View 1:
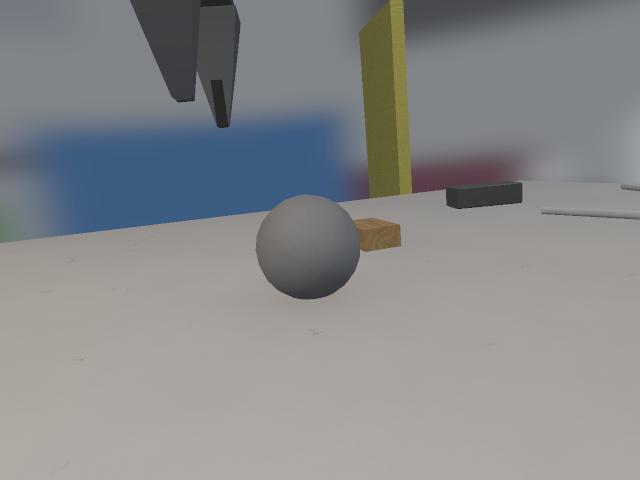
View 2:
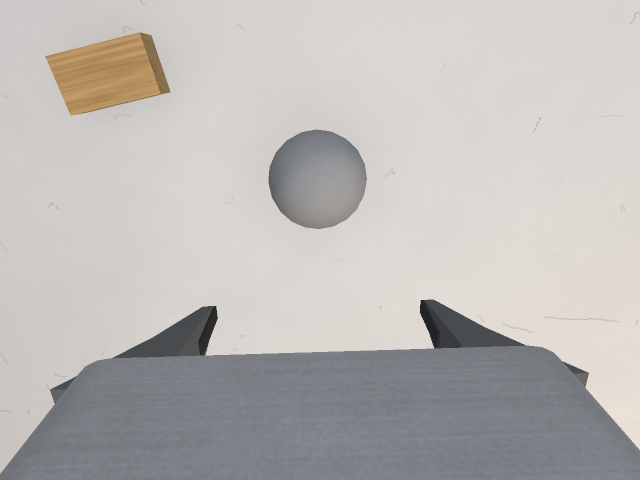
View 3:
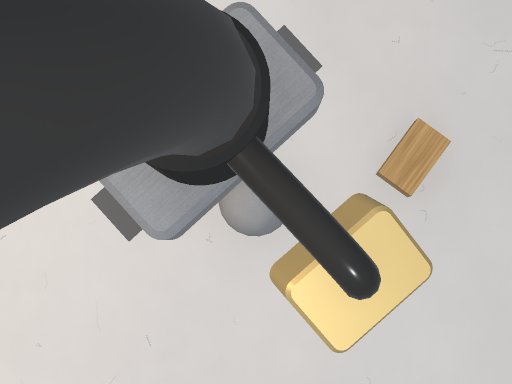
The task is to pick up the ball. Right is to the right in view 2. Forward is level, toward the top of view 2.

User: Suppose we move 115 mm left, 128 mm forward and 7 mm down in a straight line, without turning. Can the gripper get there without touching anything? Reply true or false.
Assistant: true
